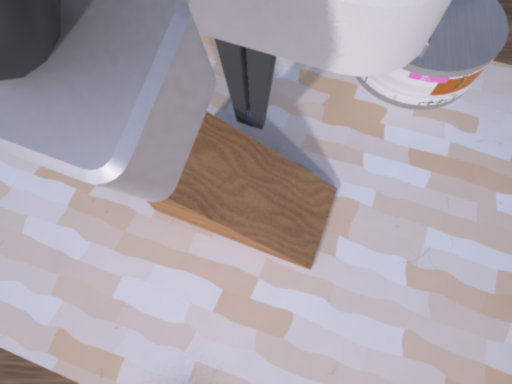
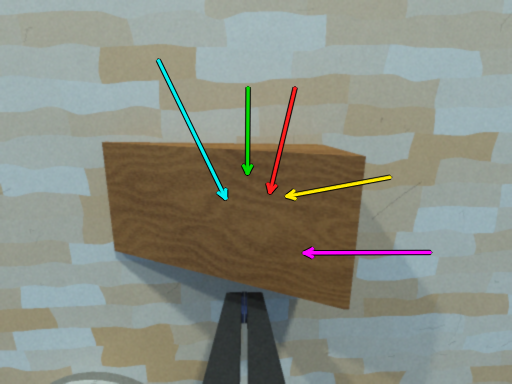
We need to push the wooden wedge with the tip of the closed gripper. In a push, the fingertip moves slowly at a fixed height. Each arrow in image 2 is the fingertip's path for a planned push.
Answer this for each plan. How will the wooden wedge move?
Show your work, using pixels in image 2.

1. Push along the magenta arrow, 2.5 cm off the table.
Center of mass: (246, 208)
Path: (430, 252) to (304, 252)
Looking along the push, its line passes 1.5 cm left of the center of mass.
Pushing on the left turns it clockwise.
Answer: It slides, and turns clockwise by about 10° (seen from above).
